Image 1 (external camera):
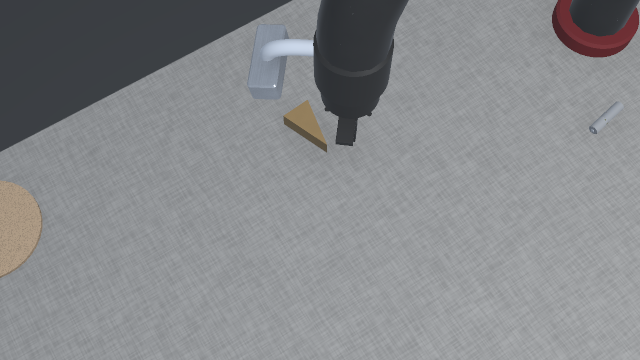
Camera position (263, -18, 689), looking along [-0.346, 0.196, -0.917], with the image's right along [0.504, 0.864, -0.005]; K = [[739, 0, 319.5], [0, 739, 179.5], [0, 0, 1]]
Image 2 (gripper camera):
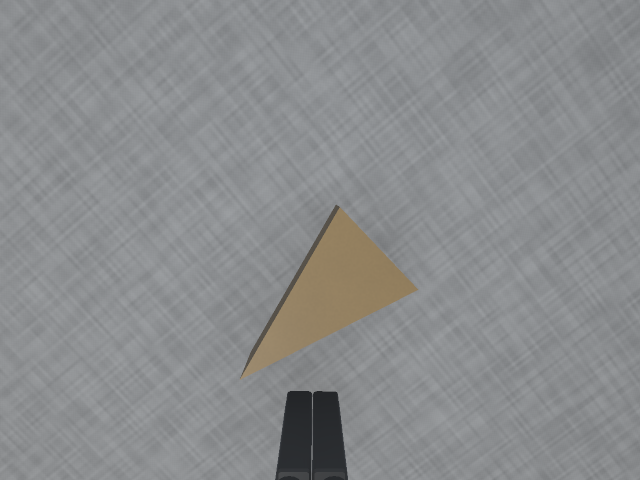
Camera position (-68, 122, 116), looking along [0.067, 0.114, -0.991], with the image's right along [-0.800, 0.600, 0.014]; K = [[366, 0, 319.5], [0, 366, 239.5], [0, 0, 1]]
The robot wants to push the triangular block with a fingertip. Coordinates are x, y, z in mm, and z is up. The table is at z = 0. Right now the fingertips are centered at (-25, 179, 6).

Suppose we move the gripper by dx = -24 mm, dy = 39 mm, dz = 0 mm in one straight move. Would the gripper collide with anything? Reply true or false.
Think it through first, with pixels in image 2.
Path of the gripper's tip: (312, 415) to (440, 462)
Height above the table: 6 mm to 6 mm
Nothing is in the way.
Answer: false

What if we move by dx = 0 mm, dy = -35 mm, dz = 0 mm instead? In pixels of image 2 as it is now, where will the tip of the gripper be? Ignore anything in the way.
(245, 333)
